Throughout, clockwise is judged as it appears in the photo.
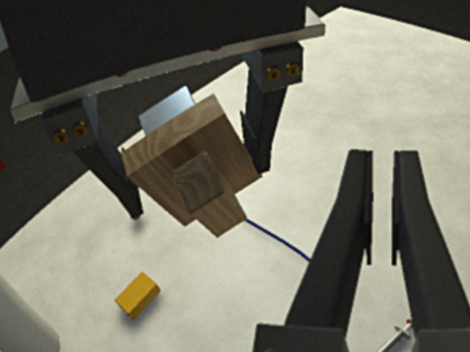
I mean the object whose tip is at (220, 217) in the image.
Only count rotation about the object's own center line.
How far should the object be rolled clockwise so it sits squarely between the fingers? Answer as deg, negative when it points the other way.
17
